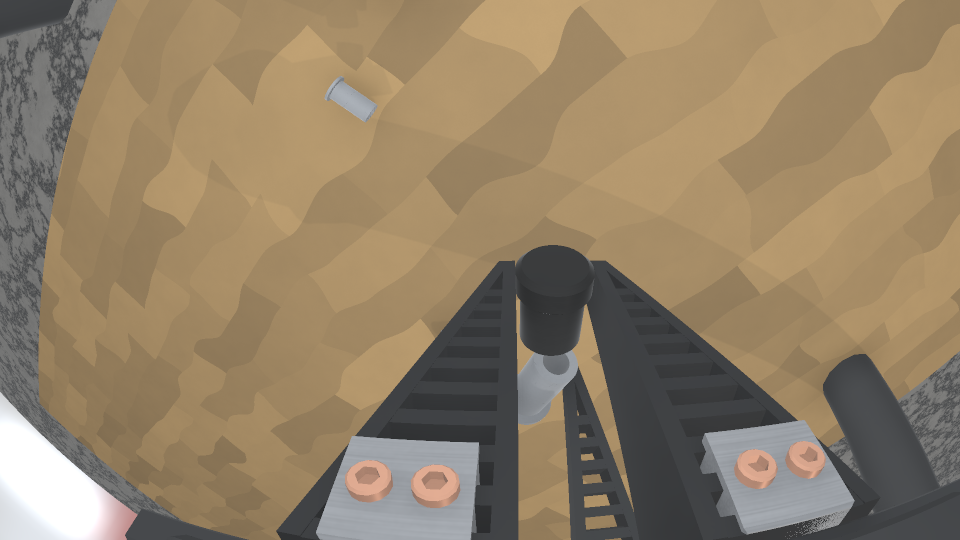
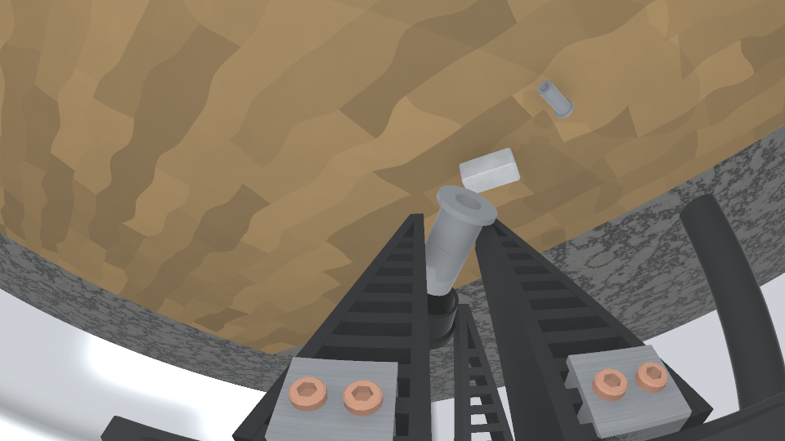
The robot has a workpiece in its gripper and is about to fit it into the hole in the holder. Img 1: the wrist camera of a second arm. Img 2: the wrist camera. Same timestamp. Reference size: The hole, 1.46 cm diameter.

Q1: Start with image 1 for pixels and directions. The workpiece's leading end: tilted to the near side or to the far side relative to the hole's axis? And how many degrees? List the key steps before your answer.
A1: Leading end at (556, 361)
30 mm back along its center line: (526, 397)
If it were straight, that would be at (549, 415)
The difference has a component of 13.2 px to the far side
At about 2.3 px/mm, that's 13.2 / 2.3 = 5.7 mm
Its back end leans asin(5.7 / 30) = 11° that way, so its leading end points to the near side
So: 11 degrees to the near side
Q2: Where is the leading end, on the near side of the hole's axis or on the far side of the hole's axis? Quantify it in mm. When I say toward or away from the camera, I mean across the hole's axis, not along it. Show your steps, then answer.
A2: Image 1: leading end at (556, 361), hole at (549, 332)
Image 2: leading end at (431, 281), hole at (435, 298)
Let g be the gap along the axis, d the offset away from image 1's camera, and s the offset to the right in image 1
s ≈ 2.8 mm
In image 1 it looks 8.6 mm out along the axis: 0.69 g - 0.72 d + 0.01 s = 8.6
In image 2 it looks 5.6 mm out along the axis: 0.56 g + 0.78 d - 0.28 s = 5.6
Solving: g = 12.0 mm, d = -0.4 mm
So: 0.4 mm to the near side
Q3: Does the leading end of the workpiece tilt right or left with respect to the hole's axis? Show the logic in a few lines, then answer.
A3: Leading end at (556, 361)
30 mm back along its center line: (526, 397)
If it were straight, that would be at (549, 415)
The difference has a component of 25.0 px left
At about 2.81 px/mm, that's 25.0 / 2.81 = 8.9 mm
Its back end leans asin(8.9 / 30) = 17° that way, so its leading end points right
So: Right
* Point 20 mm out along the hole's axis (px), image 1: (545, 376)
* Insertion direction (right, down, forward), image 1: [-0.04, -0.78, -0.62]
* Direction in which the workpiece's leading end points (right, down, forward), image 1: [0.22, -0.59, -0.78]
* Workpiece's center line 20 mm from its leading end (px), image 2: (453, 235)
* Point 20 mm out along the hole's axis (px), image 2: (442, 265)
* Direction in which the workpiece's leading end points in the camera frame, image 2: [-0.29, 0.82, 0.49]
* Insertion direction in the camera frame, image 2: [-0.02, 0.71, 0.70]
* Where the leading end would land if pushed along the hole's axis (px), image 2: (428, 300)
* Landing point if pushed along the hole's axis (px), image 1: (559, 334)
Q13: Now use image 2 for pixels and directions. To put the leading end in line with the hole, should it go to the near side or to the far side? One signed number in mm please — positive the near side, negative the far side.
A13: -1.3
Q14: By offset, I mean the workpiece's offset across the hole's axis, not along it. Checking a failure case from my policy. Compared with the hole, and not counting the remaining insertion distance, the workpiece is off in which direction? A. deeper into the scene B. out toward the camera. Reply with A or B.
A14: B
